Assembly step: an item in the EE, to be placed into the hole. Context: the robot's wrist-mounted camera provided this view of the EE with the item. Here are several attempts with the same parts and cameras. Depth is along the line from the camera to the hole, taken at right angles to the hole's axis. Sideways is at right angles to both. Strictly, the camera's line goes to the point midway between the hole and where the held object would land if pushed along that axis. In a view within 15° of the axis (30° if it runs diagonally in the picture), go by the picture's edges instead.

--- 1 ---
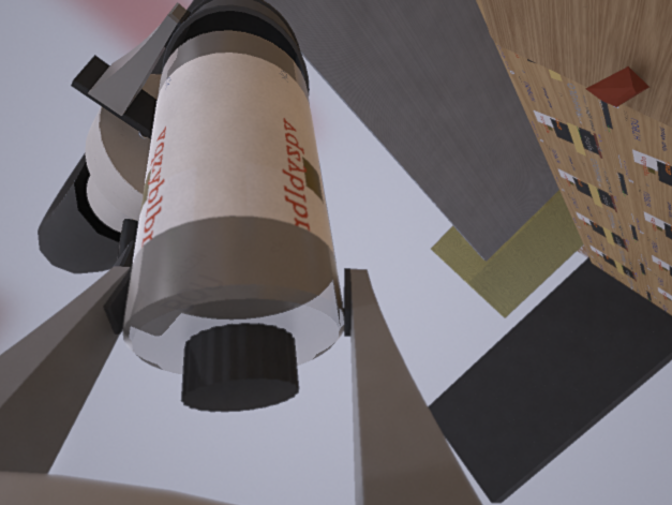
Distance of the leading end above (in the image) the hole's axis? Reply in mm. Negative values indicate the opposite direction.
-0.3

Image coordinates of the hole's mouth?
[238, 88]

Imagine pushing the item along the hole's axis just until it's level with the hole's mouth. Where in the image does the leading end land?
[238, 89]

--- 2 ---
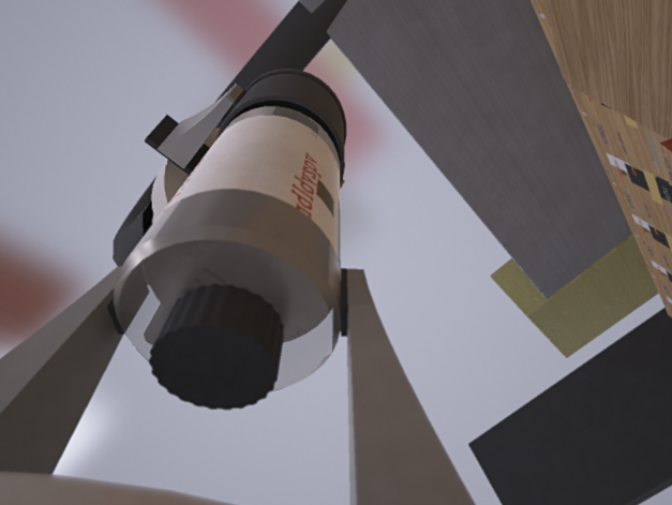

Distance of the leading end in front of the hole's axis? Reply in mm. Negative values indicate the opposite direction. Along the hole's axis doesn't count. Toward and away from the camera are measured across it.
0.0

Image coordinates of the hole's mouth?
[279, 163]

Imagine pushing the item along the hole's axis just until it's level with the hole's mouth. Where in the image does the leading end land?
[279, 163]

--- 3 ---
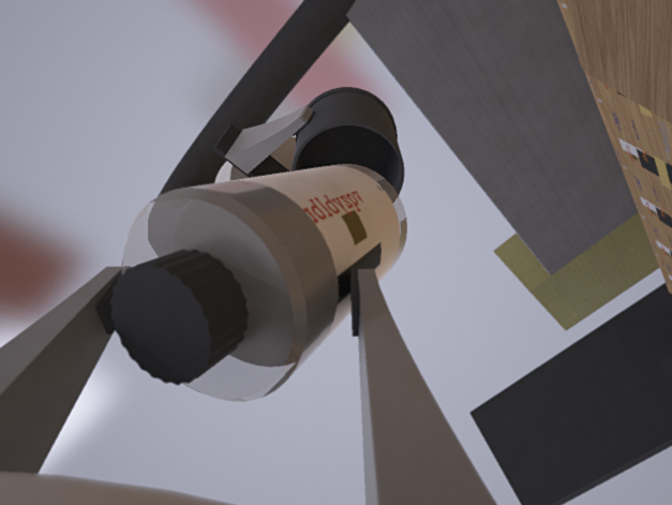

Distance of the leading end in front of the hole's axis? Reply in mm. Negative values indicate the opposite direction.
-3.8

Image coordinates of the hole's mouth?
[347, 177]

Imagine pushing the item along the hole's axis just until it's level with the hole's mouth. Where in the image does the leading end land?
[347, 184]

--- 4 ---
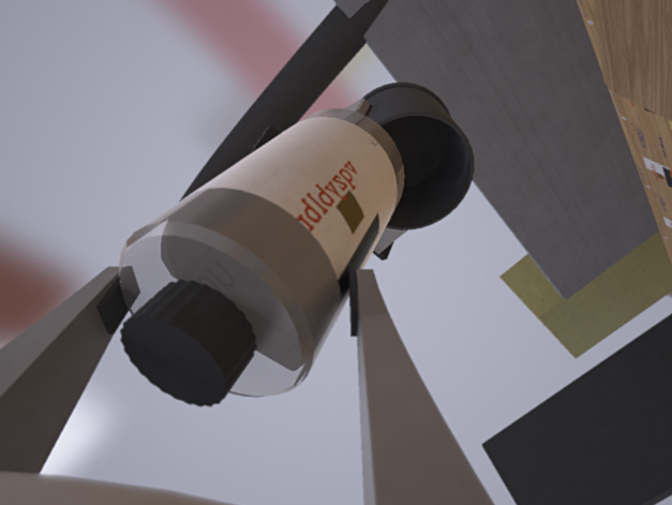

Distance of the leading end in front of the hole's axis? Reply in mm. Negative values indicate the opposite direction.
+13.8

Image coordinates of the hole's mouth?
[410, 176]

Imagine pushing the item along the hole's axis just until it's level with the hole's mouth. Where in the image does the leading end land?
[342, 160]

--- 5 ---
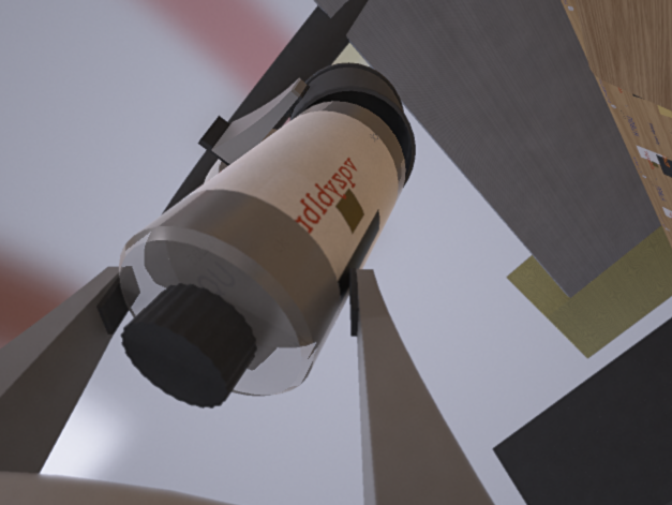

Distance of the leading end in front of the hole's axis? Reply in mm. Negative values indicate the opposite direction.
-0.6

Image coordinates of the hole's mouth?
[348, 157]

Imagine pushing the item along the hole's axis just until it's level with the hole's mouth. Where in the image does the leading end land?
[343, 158]

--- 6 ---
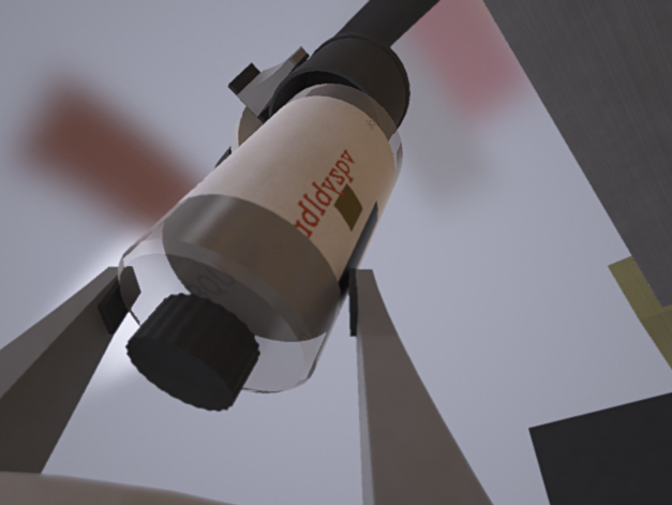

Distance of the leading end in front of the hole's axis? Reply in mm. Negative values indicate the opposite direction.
+13.2

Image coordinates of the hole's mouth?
[324, 131]

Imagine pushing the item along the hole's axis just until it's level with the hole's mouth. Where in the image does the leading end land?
[357, 123]

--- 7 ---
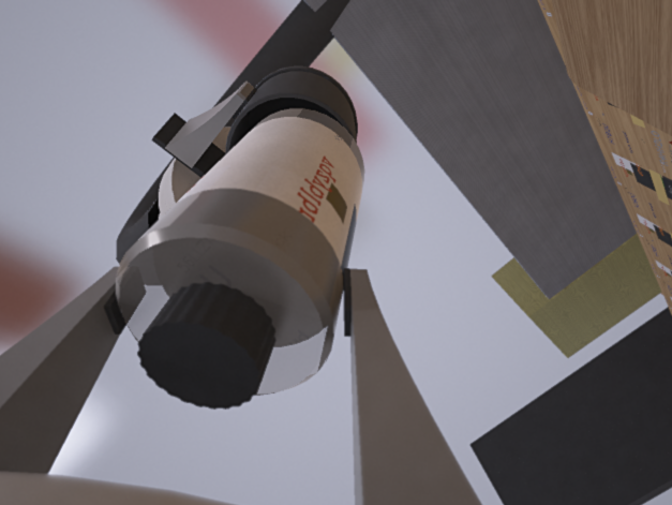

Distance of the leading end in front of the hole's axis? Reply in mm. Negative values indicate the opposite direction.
-1.0

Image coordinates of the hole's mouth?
[292, 162]

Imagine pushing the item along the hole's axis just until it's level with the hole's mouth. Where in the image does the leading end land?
[304, 167]

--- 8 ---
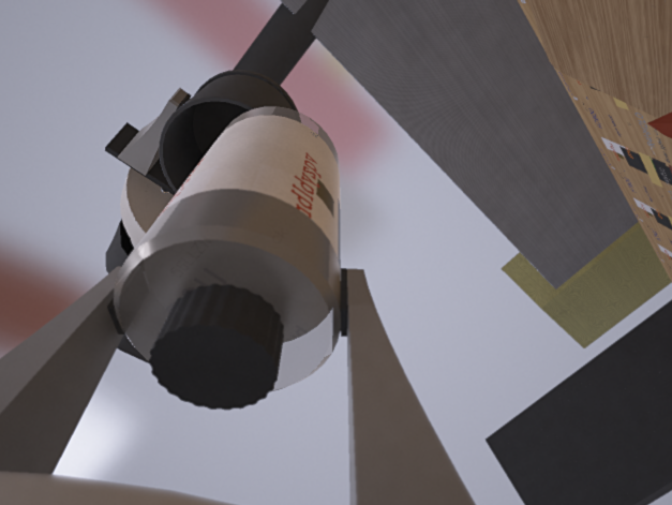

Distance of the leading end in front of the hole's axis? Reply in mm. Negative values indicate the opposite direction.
+11.5

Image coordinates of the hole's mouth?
[225, 164]

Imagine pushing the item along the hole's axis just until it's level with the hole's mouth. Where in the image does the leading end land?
[279, 164]
